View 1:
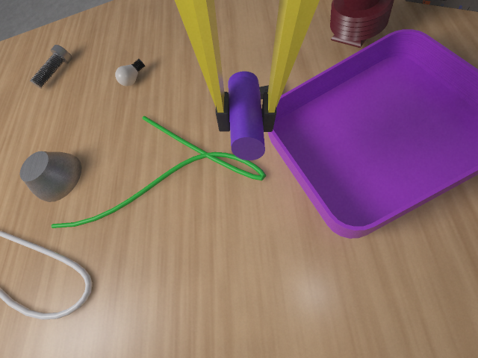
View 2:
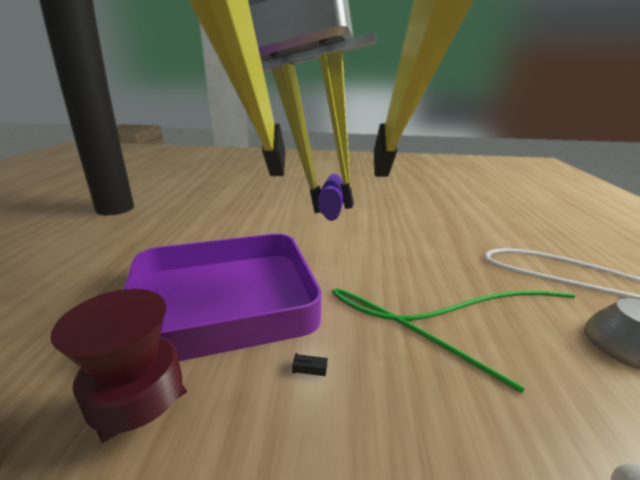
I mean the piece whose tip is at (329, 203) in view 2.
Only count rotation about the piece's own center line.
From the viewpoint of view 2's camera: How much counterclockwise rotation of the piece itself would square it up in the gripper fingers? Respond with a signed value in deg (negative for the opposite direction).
8.5
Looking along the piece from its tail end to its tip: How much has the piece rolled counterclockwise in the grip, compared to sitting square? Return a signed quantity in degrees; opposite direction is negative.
8.5
